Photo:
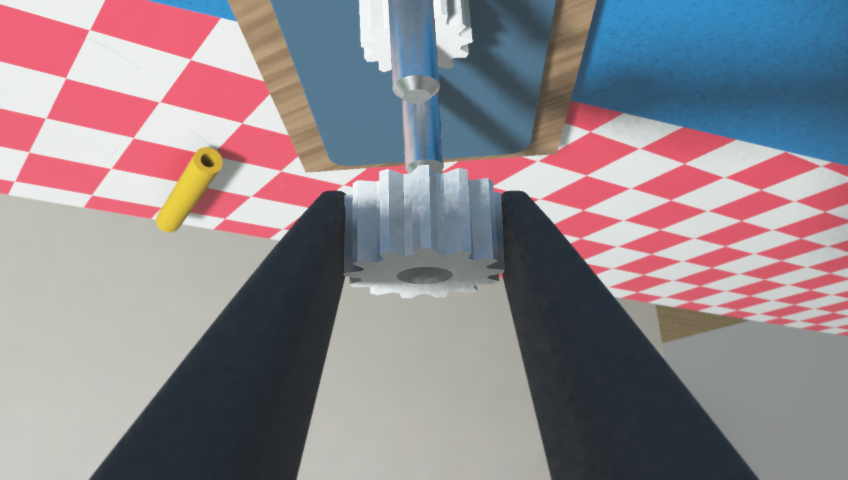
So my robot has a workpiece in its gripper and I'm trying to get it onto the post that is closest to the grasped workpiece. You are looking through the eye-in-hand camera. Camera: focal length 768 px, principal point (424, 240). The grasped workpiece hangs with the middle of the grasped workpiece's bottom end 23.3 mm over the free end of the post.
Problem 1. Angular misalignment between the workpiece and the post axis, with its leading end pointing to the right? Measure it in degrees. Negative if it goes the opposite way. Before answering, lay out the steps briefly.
Leading end at (422, 199)
10 mm back along its center line: (424, 249)
If it were straight, that would be at (425, 249)
The difference has a component of 1.9 px to the left
At about 5.43 px/mm, that's 1.9 / 5.43 = 0.3 mm
Its back end leans asin(0.3 / 10) = 2° that way, so its leading end points to the right
So: 2
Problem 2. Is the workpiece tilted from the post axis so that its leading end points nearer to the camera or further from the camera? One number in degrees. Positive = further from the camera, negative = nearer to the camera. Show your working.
Leading end at (422, 199)
10 mm back along its center line: (424, 249)
If it were straight, that would be at (425, 249)
The difference has a component of 0.1 px nearer to the camera
At about 1.8 px/mm, that's 0.1 / 1.8 = 0.1 mm
Its back end leans asin(0.1 / 10) = 1° that way, so its leading end points further from the camera
So: 1
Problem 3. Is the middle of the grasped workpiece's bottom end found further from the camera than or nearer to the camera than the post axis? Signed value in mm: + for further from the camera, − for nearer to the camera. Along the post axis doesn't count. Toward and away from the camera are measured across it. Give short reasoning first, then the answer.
Leading end at (422, 199), post at (416, 96)
Gap along the axis ≈ 23.3 mm
Pushed straight on, it lands at (415, 91)
Its miss has a component of 4.7 px nearer to the camera
Scale that way ≈ 2.6 px/mm
Offset = 4.7 / 2.6 = 1.8 mm
So: -1.8
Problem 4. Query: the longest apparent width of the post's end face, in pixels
27
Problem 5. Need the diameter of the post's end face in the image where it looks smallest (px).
14
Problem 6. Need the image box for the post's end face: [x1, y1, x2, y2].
[403, 89, 430, 103]
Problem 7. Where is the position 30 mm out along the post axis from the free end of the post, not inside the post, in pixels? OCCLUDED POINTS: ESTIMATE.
(425, 235)
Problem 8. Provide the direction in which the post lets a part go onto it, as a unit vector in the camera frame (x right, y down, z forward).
[-0.06, -0.94, 0.34]
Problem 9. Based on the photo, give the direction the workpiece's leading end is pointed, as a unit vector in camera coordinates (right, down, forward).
[-0.03, -0.94, 0.35]
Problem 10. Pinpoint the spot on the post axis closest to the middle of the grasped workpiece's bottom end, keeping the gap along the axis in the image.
(423, 203)
